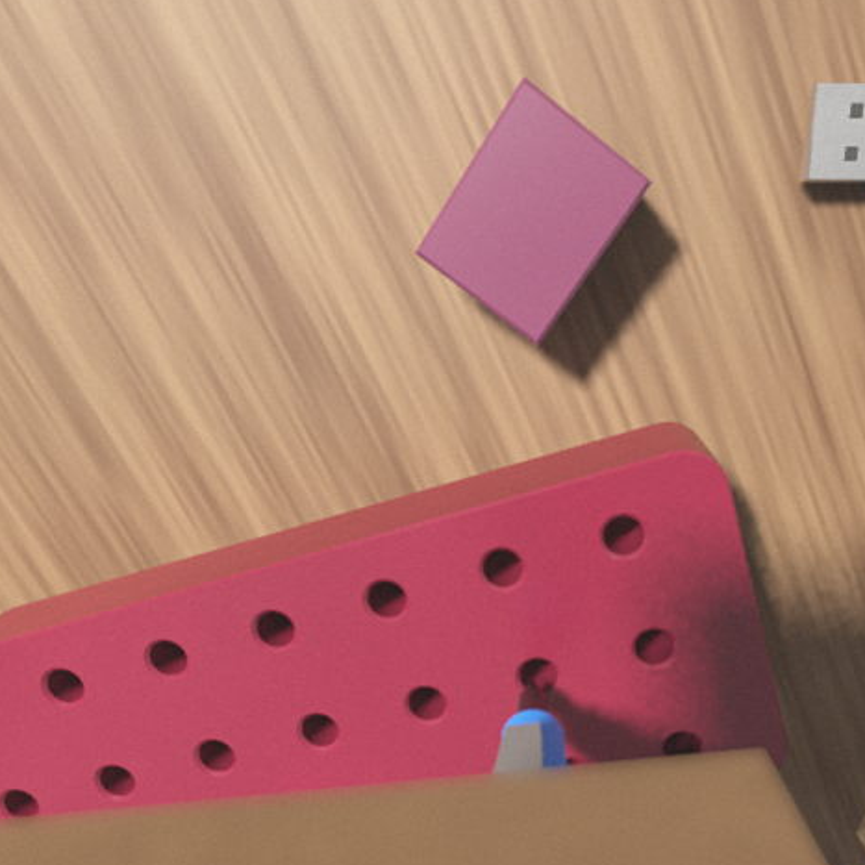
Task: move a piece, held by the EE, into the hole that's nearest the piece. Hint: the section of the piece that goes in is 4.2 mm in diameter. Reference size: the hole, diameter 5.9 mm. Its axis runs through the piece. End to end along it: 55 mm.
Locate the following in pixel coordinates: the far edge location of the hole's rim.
(536, 694)
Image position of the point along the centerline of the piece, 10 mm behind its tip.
(532, 713)
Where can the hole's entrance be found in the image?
(538, 677)
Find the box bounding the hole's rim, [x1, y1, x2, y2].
[518, 660, 557, 694]
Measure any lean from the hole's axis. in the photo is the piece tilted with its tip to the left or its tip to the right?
left
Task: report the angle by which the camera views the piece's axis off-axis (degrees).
25
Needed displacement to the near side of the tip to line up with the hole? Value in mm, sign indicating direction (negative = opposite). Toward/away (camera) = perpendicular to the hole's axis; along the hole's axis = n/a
0
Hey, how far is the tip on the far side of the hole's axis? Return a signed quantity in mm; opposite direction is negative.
0
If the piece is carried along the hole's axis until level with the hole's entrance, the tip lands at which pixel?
(532, 678)
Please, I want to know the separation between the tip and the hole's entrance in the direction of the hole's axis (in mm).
1
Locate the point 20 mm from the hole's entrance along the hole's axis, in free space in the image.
(531, 748)
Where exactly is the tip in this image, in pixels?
(531, 682)
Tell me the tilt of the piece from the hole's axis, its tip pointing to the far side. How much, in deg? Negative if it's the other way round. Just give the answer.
2
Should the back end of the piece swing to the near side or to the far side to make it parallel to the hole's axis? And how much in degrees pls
2 degrees to the far side
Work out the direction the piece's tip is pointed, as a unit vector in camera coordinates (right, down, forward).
[-0.02, -0.31, 0.95]
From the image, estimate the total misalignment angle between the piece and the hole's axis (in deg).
4
